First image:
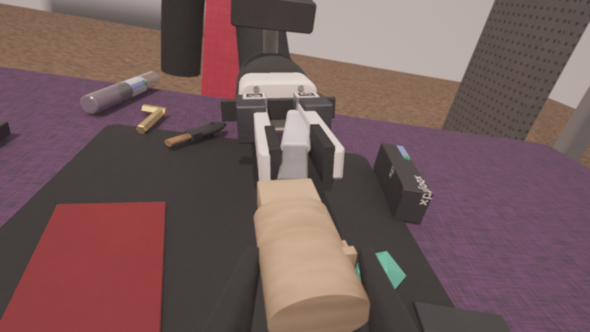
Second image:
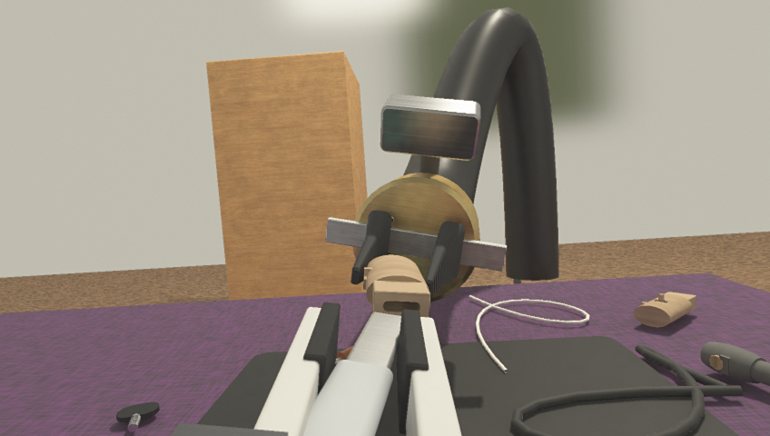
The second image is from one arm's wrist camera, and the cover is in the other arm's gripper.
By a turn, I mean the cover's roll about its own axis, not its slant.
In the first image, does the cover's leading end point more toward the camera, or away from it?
Away

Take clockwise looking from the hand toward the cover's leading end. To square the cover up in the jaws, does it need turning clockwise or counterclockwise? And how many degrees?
4 degrees counterclockwise

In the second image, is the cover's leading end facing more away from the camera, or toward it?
Toward

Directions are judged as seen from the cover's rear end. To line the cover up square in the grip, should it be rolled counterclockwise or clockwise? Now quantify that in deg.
4 degrees counterclockwise
